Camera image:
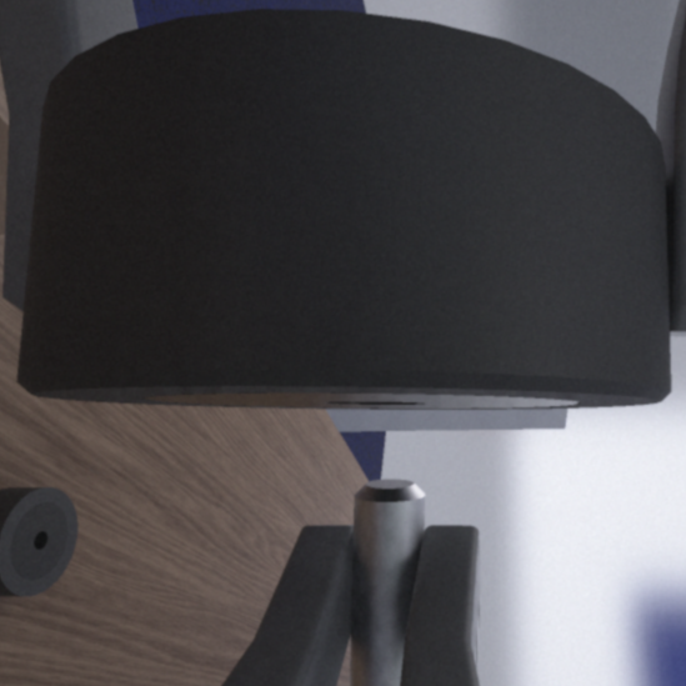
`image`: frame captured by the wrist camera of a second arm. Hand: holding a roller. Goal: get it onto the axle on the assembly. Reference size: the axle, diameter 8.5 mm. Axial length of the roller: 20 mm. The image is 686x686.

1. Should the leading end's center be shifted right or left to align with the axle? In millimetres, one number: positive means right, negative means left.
2
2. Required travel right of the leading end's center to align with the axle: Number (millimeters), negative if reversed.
2
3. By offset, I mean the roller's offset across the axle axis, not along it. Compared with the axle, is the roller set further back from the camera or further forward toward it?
Further forward
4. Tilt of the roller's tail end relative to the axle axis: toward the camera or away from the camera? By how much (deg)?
Away, 6 deg
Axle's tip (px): [390, 483]
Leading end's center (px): [376, 403]
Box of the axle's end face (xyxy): [365, 479, 414, 488]
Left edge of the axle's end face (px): [365, 484]
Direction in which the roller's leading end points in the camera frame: [0.00, 0.99, -0.12]
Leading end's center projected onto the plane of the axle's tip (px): [373, 527]
